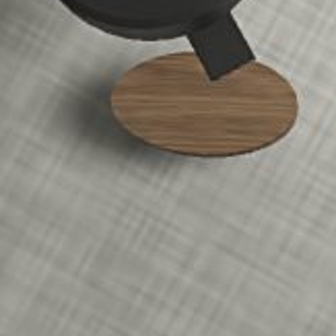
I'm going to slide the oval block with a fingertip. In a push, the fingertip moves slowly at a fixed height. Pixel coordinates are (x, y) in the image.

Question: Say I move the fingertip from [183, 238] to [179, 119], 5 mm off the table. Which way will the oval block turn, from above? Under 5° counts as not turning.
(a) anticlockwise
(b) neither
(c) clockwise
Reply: c
